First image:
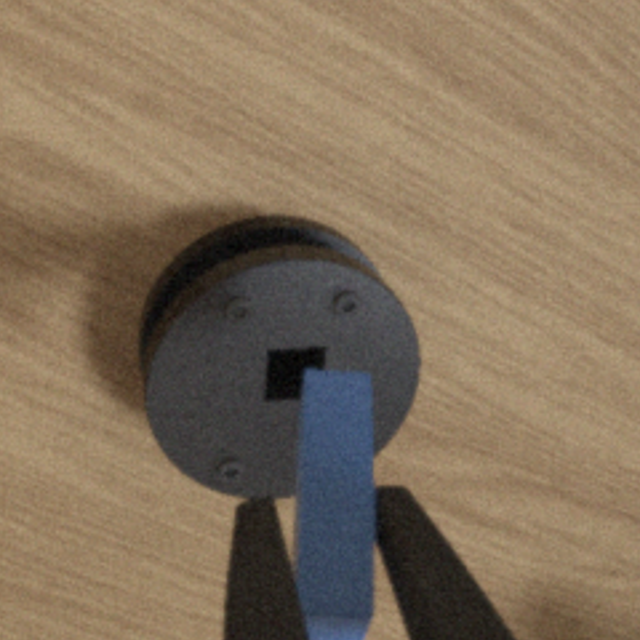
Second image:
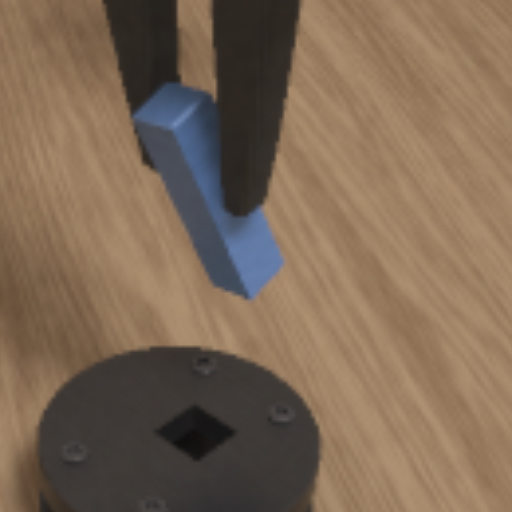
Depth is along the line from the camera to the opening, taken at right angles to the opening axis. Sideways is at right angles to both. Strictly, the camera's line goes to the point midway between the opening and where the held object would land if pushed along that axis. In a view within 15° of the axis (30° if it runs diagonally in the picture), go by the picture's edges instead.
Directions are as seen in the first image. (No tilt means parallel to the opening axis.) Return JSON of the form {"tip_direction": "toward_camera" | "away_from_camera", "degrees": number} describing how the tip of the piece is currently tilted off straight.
{"tip_direction": "toward_camera", "degrees": 12}
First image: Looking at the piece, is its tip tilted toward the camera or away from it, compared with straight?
toward
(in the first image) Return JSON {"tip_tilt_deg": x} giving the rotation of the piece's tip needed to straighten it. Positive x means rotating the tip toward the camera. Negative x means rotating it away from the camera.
{"tip_tilt_deg": -12}
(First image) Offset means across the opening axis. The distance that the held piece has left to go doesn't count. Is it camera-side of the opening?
Yes.
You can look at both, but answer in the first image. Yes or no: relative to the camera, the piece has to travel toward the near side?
No
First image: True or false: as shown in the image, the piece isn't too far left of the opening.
True
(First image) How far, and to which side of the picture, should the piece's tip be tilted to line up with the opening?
18° to the left
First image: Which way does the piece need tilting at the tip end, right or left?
Left
